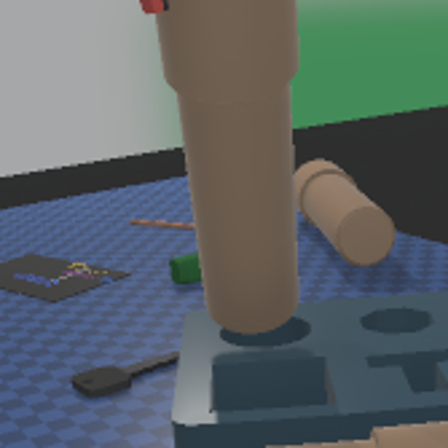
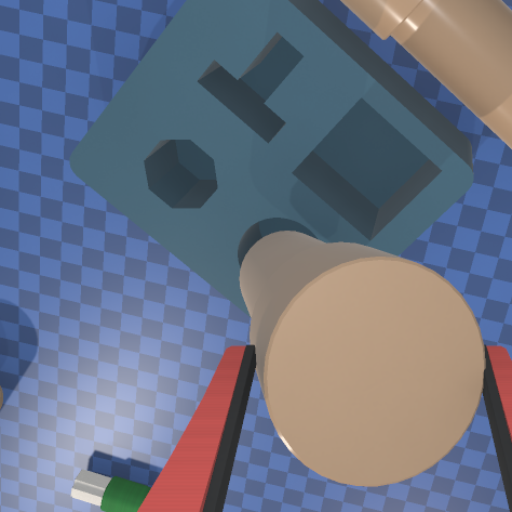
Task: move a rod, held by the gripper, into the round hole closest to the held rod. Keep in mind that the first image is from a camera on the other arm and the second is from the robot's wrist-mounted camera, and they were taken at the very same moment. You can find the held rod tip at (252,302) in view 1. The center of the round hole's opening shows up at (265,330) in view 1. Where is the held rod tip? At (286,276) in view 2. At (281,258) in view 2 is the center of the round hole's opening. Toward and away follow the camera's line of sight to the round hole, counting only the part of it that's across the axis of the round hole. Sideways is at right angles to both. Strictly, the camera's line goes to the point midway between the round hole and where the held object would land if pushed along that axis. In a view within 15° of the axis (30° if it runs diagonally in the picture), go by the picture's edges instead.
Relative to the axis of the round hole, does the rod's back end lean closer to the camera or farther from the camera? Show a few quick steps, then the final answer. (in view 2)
Tip at (286,276)
50 mm back along its center line: (308,299)
If it were straight, that would be at (244,365)
The difference has a component of 72.8 px closer to the camera
At about 3.13 px/mm, that's 72.8 / 3.13 = 23.3 mm
Its back end leans asin(23.3 / 50) = 28° that way, so its tip points farther from the camera
Final answer: closer

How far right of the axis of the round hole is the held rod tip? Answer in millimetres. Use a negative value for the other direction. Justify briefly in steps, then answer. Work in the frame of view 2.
Tip at (286,276), round hole at (281,258)
Gap along the axis ≈ 11.3 mm
Pushed straight in, it lands at (293,261)
Its miss has a component of 12.1 px right
Scale that way ≈ 2.86 px/mm
Offset = 12.1 / 2.86 = 4.2 mm
Final answer: 4.2

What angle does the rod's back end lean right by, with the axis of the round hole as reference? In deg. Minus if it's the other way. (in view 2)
9
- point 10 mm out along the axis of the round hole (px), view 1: (263,302)
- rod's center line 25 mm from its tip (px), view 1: (247,248)
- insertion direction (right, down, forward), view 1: [0.07, 0.98, 0.21]
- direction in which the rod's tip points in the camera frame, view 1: [0.08, 0.75, 0.66]
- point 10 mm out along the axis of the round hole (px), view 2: (274,272)
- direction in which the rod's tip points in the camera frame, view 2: [-0.23, 0.00, 0.97]
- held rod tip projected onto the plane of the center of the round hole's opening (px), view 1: (254,333)

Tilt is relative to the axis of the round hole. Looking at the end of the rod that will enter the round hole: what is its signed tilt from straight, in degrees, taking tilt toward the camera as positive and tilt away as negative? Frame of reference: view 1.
-29°

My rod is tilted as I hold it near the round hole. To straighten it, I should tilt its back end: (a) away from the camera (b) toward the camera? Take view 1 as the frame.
a
